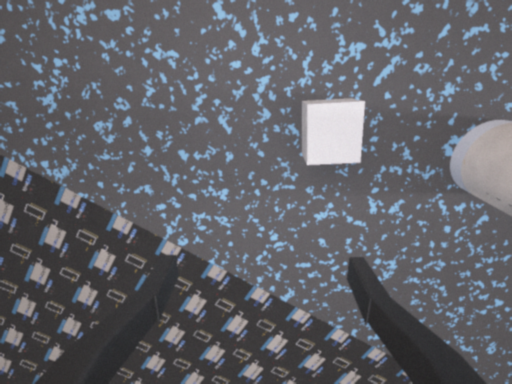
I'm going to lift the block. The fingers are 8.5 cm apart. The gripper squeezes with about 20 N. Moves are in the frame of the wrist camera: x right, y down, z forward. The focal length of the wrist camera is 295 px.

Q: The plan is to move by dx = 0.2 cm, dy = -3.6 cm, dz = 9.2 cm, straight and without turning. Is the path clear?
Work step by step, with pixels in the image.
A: Path of the gripper's tip: (262, 266) to (262, 194)
Height above the table: 12.0 cm to 2.1 cm
Nothing is in the way.
Answer: Yes.
